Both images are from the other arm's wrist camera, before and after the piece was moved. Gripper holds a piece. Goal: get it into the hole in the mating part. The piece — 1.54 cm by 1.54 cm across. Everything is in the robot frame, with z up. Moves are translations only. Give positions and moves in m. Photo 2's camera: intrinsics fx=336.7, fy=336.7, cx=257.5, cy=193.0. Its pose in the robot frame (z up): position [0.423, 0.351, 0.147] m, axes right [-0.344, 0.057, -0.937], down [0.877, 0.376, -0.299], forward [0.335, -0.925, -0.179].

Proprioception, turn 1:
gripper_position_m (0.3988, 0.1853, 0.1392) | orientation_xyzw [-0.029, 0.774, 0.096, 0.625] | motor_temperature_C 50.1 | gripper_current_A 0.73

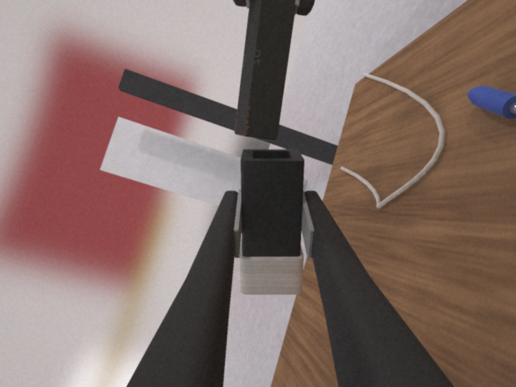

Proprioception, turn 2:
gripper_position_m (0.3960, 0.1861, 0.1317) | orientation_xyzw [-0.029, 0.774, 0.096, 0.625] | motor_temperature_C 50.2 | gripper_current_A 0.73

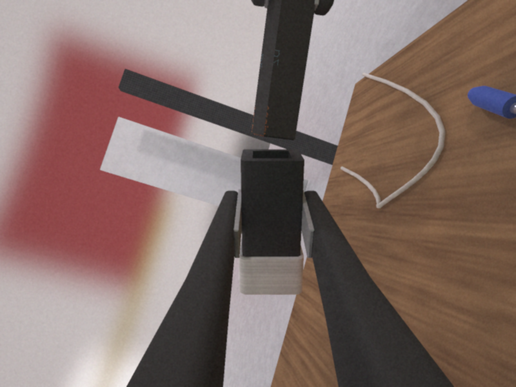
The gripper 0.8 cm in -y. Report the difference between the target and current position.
(0.0000, -0.0080, 0.0000)

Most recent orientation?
[-0.029, 0.774, 0.096, 0.625]

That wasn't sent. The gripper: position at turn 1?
(0.3988, 0.1853, 0.1392)
